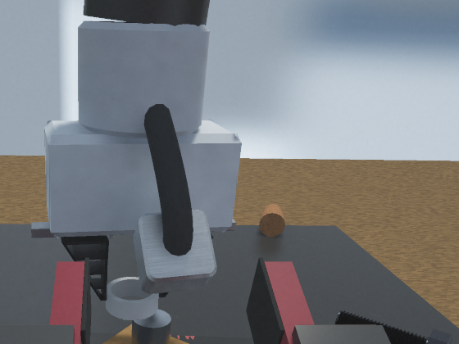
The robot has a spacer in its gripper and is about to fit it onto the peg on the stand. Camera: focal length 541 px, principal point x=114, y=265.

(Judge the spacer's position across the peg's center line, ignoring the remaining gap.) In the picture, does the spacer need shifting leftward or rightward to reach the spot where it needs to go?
It needs shifting rightward.

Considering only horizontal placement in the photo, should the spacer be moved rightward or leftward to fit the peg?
It should be moved rightward.

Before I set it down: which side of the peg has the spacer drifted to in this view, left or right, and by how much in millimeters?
Left, 12.8 millimeters

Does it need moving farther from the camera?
No.

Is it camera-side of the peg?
No.

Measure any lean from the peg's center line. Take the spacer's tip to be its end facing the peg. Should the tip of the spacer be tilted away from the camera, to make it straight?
No

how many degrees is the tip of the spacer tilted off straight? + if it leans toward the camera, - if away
-3°

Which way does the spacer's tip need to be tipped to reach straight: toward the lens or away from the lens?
Toward the lens, by 3°.
